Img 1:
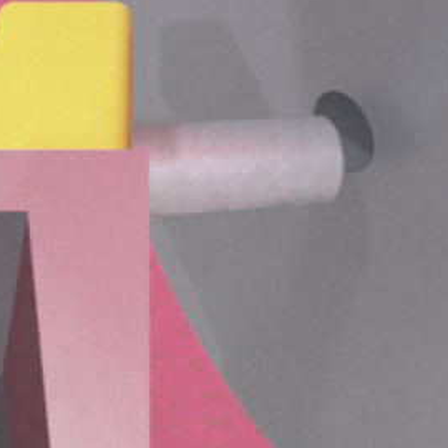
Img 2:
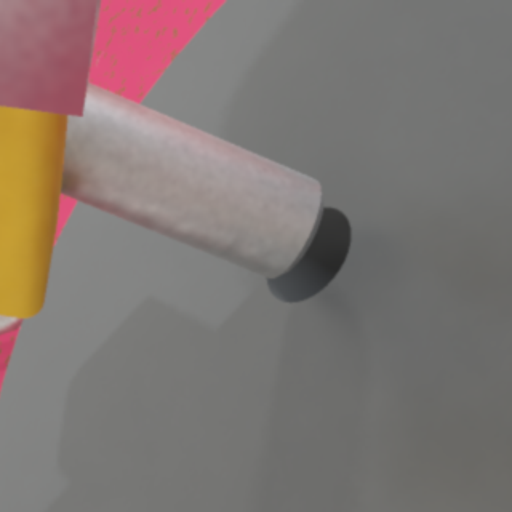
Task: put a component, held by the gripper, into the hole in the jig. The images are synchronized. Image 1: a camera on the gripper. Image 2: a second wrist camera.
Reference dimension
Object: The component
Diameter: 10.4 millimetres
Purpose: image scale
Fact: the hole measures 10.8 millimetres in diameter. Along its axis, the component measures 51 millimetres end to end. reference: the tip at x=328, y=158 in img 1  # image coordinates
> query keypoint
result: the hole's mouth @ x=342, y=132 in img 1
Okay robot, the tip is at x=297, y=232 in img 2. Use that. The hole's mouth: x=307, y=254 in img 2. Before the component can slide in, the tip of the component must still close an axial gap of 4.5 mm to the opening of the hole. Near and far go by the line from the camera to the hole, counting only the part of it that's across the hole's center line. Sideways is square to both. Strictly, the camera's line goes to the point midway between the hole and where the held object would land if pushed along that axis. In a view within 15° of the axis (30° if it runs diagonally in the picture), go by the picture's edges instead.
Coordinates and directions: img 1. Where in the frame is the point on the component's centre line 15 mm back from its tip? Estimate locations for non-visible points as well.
x=211, y=166
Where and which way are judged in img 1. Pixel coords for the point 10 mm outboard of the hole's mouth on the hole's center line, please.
x=280, y=159
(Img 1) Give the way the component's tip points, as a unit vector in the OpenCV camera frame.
[0.96, -0.05, 0.27]
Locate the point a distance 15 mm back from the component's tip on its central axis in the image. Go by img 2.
x=159, y=174
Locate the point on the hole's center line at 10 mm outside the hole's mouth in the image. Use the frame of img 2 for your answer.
x=239, y=212
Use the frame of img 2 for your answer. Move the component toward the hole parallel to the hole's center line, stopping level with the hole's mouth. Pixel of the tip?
x=327, y=251
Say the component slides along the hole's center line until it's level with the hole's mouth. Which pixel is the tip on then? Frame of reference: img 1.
x=356, y=146
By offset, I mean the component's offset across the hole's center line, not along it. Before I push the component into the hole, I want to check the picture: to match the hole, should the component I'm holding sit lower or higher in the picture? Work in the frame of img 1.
higher
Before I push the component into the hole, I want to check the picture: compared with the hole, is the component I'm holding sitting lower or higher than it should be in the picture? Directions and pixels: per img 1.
lower
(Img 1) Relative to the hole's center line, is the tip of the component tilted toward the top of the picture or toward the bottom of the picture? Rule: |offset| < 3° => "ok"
down
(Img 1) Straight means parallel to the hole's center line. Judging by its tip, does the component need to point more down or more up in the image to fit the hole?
up
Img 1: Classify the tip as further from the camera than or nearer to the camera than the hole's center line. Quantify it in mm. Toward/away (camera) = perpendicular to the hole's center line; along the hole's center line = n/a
1.3 mm nearer
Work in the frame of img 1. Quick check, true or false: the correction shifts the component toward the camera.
False
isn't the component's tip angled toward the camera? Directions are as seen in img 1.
yes
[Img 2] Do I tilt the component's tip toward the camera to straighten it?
No.
